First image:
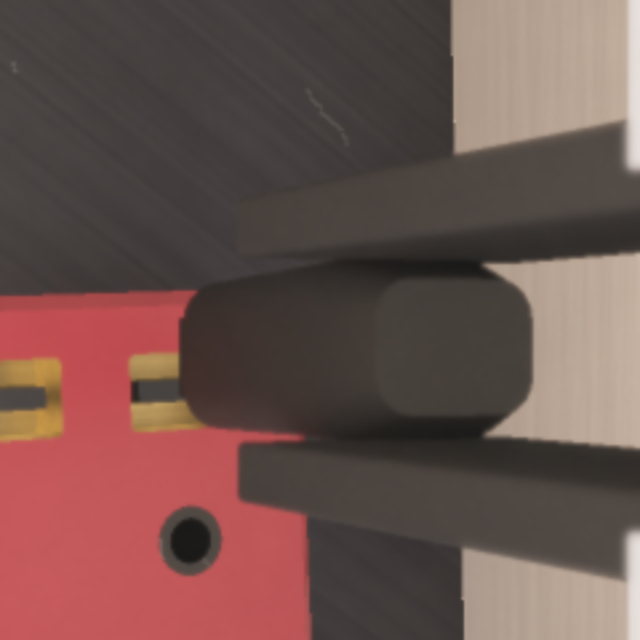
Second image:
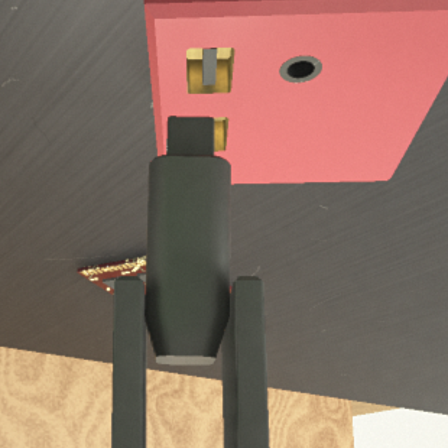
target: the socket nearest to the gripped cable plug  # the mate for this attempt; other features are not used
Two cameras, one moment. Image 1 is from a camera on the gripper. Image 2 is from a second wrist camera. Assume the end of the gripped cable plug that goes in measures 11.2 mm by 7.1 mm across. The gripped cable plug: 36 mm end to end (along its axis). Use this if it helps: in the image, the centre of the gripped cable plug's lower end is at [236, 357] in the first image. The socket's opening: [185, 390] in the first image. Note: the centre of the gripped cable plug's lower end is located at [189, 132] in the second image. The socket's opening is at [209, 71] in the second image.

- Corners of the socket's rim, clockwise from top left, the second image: [186, 48], [235, 47], [231, 93], [186, 94]
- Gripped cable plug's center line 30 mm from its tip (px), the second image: [186, 319]
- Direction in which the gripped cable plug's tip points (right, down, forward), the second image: [0.02, -0.99, 0.13]
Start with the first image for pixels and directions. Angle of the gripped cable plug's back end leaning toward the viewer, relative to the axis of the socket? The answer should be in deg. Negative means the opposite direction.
7
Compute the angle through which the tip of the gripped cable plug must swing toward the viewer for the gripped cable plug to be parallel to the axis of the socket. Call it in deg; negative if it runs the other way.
7
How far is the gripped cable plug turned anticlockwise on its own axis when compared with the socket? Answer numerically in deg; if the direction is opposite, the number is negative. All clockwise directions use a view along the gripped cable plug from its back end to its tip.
-2
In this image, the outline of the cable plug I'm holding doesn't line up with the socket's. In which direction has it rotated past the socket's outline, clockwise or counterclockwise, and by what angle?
Clockwise, 2°.
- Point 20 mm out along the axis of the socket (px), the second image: [212, 184]
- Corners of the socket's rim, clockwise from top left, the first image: [129, 354], [236, 349], [239, 426], [132, 432]
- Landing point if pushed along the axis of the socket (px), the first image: [181, 356]
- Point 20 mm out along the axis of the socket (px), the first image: [296, 397]
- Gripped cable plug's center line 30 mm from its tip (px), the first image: [405, 349]
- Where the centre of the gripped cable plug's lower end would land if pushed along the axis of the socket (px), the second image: [189, 73]
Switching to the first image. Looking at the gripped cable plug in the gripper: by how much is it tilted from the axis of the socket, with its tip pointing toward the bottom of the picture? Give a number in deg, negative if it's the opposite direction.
1
